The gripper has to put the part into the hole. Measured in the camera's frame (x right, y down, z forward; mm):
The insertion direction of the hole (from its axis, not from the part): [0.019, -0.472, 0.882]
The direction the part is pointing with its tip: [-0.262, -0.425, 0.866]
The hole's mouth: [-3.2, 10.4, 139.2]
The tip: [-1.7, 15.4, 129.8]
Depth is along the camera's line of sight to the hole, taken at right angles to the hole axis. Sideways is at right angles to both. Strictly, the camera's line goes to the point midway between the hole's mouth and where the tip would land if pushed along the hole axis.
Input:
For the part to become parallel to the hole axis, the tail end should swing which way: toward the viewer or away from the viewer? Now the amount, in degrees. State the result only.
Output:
Away, 3°

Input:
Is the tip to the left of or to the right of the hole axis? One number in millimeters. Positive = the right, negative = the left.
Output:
+1.7

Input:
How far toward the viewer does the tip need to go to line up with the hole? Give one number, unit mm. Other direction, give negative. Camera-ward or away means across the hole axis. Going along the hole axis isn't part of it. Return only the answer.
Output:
-0.2

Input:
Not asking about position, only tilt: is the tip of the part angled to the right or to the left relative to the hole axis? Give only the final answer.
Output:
Left
